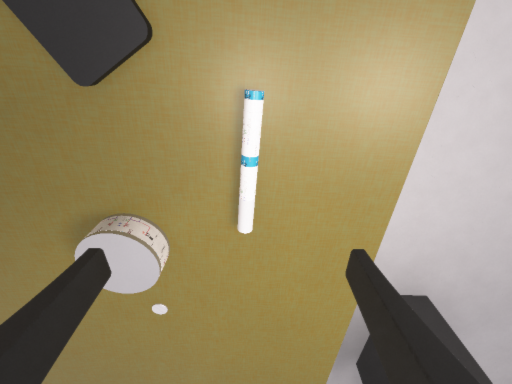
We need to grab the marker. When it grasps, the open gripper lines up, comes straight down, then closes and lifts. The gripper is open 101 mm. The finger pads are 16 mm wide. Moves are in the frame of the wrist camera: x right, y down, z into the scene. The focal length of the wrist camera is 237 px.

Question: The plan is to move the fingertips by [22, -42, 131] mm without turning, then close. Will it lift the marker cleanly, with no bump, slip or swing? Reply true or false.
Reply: true

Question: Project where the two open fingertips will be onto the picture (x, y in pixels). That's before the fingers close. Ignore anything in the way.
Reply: [214, 178] and [317, 179]

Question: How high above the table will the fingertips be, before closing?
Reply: 8 mm
